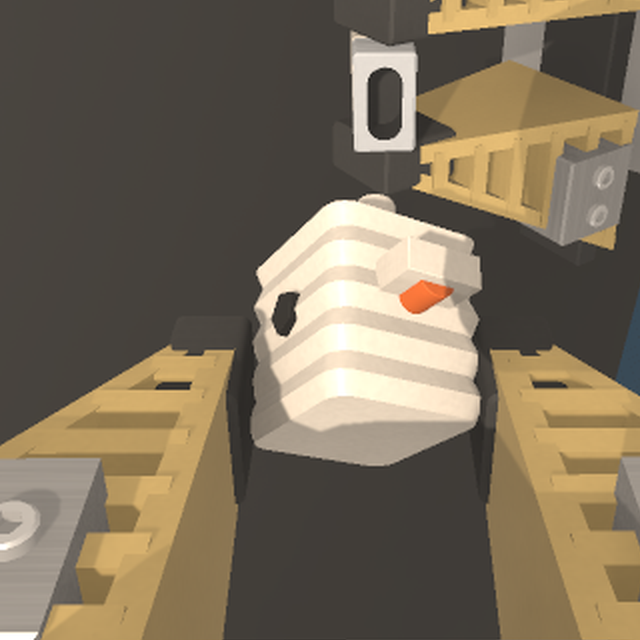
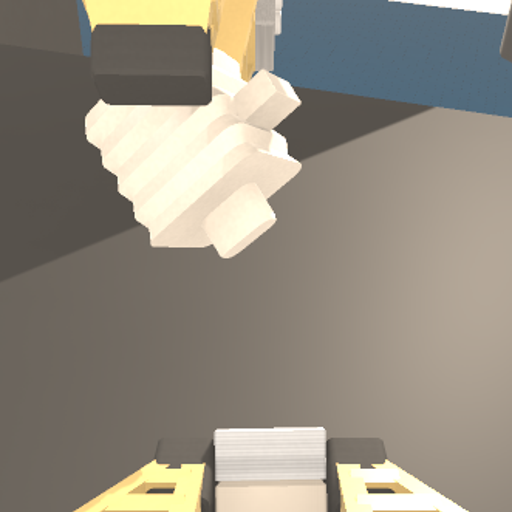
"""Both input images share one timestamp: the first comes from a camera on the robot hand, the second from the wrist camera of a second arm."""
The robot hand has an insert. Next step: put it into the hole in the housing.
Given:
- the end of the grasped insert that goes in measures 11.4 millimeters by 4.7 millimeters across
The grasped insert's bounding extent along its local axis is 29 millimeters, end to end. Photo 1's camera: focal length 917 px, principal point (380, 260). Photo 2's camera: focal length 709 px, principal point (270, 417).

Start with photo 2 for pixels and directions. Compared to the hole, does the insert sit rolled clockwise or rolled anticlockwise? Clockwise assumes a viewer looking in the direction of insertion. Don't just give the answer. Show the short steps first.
Across its leading end, its midline runs from (225, 258) to (274, 218)
Matched to the hole, that would run from (220, 255) to (277, 222)
So it's rolled about 31° clockwise
Answer: Clockwise
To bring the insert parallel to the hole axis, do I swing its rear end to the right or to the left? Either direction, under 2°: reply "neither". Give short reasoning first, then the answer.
Leading end at (249, 239)
20 mm back along its center line: (185, 135)
If it were straight, that would be at (247, 117)
The difference has a component of 62.2 px to the left
At about 6.18 px/mm, that's 62.2 / 6.18 = 10.1 mm
Its rear end leans asin(10.1 / 20) = 30° that way, so its leading end points to the right
Answer: Right
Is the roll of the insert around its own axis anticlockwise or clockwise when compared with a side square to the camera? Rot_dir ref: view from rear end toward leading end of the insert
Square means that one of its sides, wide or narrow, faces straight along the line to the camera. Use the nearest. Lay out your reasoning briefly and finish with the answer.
Across its leading end, its midline runs from (225, 258) to (274, 218)
Square to the camera, that would run from (221, 257) to (277, 220)
So it's rolled about 22° clockwise
Answer: Clockwise
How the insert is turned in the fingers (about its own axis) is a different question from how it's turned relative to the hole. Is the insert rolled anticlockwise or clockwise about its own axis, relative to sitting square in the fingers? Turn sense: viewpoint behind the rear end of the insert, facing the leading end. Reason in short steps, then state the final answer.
Across its leading end, its midline runs from (225, 258) to (274, 218)
Square in the fingers, that would run from (220, 255) to (277, 222)
So it's rolled about 31° clockwise
Answer: Clockwise
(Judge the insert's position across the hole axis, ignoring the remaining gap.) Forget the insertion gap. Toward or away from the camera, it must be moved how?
Toward the camera
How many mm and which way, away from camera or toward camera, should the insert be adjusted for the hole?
4.3 mm toward the camera.
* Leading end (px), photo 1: (362, 214)
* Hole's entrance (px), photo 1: (384, 104)
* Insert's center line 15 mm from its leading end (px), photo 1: (362, 321)
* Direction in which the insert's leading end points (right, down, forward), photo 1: [-0.01, -0.88, 0.47]
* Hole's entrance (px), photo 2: (269, 428)
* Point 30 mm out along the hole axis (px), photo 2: (265, 235)
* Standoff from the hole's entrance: 30.7 mm
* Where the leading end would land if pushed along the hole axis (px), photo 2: (252, 430)
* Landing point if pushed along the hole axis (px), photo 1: (357, 120)
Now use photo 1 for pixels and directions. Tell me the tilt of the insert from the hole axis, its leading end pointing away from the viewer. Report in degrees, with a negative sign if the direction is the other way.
-30
